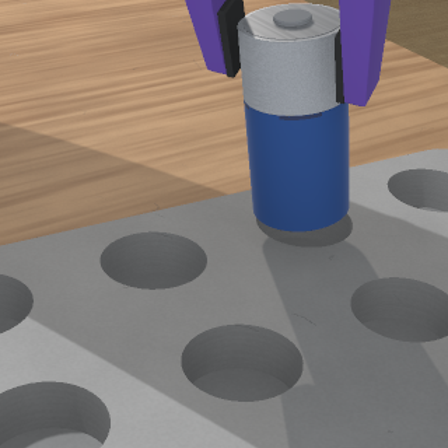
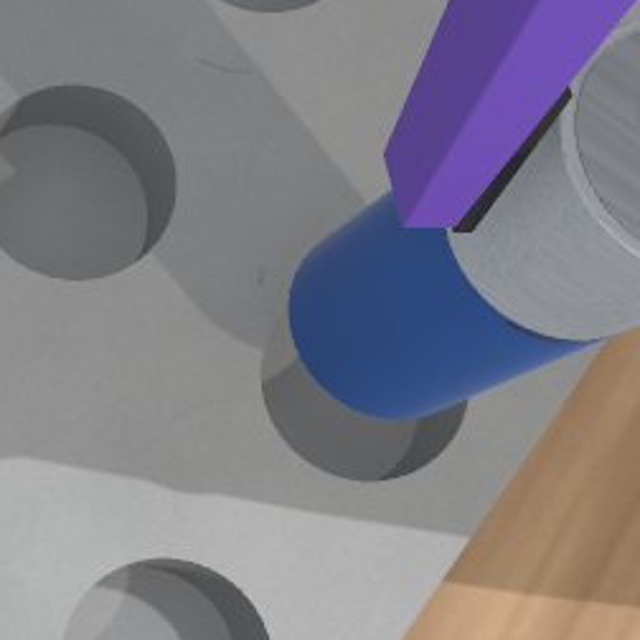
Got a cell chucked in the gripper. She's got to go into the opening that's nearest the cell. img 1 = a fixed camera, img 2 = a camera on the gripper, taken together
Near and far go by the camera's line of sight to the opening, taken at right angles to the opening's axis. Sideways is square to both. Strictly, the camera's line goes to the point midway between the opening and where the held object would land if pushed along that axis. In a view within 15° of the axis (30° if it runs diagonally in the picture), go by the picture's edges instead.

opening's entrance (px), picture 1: (304, 221)
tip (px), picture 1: (301, 207)
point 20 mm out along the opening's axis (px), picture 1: (311, 156)
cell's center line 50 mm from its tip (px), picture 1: (292, 20)
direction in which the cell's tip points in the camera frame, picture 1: [0.05, 0.78, 0.62]
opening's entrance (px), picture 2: (364, 379)
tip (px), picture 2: (385, 320)
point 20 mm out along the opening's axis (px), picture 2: (442, 342)
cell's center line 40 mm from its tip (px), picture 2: (617, 188)
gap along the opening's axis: 7.6 mm
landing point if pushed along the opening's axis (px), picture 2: (358, 335)
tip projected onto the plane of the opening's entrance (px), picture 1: (298, 231)

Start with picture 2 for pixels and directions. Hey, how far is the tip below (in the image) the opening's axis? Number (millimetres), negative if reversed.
-5.4

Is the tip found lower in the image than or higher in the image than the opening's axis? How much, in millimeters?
higher, 5.4 mm

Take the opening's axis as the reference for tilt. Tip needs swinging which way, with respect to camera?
Away from the camera.

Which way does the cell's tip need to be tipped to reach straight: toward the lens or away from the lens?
Away from the lens, by 7°.

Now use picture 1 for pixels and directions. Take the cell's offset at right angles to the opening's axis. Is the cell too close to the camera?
Yes.

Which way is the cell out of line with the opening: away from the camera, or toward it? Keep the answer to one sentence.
It is out of line toward the camera.
